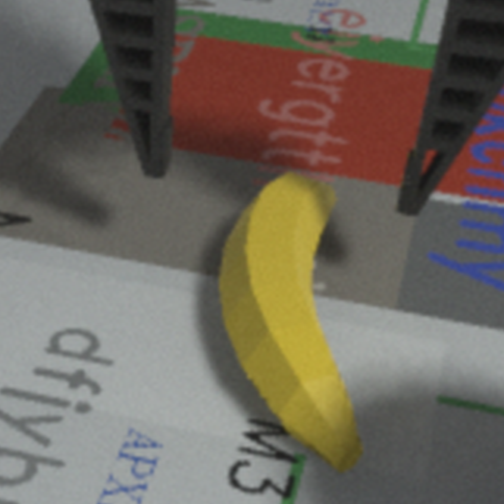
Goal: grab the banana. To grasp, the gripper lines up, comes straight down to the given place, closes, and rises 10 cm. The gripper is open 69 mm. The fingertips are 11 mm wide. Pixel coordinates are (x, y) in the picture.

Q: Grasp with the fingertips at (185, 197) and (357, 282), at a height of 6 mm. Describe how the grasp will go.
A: It's held firmly, and lifts cleanly.
